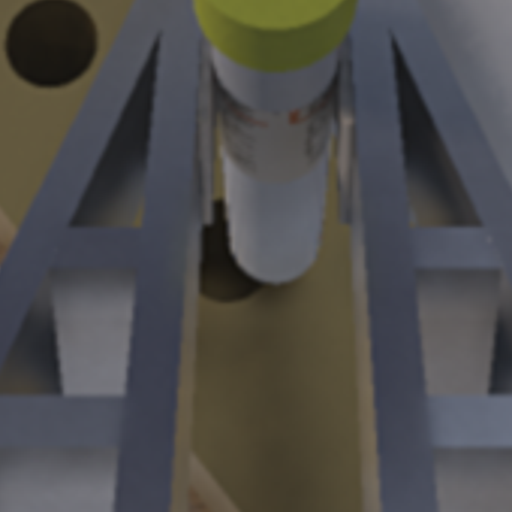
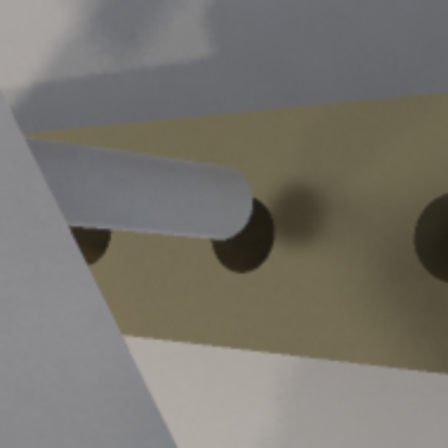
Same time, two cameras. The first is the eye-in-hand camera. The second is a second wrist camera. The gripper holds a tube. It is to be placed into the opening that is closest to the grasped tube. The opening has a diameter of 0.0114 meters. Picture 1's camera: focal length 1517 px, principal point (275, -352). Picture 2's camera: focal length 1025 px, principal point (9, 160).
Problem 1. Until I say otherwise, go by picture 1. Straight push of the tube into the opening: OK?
No. Swing the tube's tail end 5° to the right and 4° toward the bottom of the picture, pivoting on its tip. Shift the tube 5.0 mm to the left. Then push it straight in.
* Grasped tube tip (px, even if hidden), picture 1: (275, 236)
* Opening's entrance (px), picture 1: (226, 249)
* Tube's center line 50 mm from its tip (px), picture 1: (275, 80)
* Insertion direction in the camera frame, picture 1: [-0.09, 0.52, 0.85]
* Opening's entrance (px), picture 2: (242, 234)
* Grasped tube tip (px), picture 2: (227, 203)
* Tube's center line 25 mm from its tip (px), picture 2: (86, 186)
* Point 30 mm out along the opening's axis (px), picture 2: (96, 213)
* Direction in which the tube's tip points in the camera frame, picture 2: [0.83, 0.11, 0.55]
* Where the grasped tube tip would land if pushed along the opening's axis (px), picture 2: (262, 209)
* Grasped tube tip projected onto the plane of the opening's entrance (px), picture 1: (269, 249)
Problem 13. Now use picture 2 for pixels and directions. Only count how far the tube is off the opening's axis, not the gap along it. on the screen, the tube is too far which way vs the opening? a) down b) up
b
